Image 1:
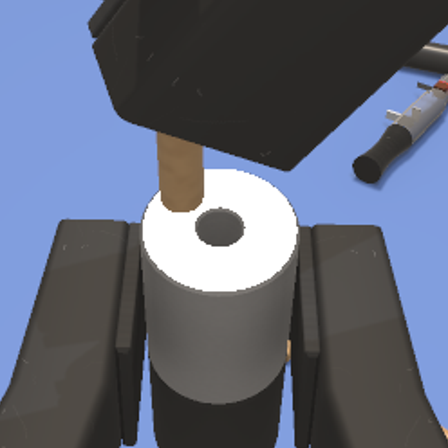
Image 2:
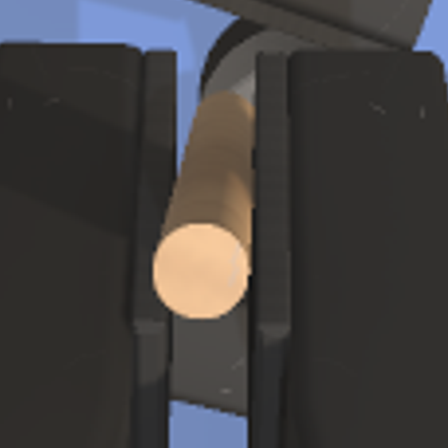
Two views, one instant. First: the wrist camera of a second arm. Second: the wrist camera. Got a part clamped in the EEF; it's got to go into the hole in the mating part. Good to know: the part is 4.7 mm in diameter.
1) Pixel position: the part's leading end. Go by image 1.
(181, 195)

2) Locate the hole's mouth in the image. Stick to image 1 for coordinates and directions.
(219, 227)

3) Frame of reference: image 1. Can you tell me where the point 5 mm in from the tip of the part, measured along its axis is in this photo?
(180, 165)

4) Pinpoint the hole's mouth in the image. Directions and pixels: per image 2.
(315, 179)

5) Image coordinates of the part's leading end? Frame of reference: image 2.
(225, 123)

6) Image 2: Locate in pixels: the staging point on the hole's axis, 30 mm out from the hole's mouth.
(334, 255)

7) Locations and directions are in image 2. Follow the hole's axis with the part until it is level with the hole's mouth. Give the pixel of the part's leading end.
(224, 92)

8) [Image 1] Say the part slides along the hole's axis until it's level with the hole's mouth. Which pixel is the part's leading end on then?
(183, 288)

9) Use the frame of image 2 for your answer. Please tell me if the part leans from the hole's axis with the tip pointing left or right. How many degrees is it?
right, 1°

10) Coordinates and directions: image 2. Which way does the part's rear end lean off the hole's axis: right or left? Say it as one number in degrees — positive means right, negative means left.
-1

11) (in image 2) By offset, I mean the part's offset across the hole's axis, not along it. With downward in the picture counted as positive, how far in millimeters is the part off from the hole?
-7.0 mm

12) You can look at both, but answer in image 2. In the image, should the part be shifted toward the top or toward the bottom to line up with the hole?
Toward the bottom

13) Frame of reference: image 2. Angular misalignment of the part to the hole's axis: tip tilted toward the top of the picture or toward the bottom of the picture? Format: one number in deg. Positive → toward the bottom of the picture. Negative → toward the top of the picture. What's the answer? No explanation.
1

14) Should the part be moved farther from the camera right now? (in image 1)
Yes

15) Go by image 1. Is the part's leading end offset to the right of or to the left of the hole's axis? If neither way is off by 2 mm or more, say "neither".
left

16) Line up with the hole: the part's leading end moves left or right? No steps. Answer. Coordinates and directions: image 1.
right
